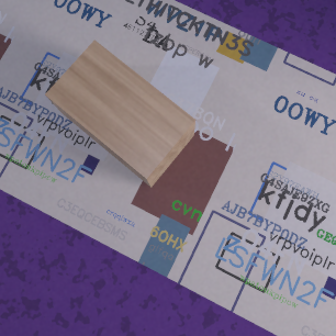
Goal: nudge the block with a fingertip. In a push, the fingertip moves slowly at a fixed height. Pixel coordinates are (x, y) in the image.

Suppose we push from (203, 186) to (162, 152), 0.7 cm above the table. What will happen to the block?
It slides along with almost no turn.
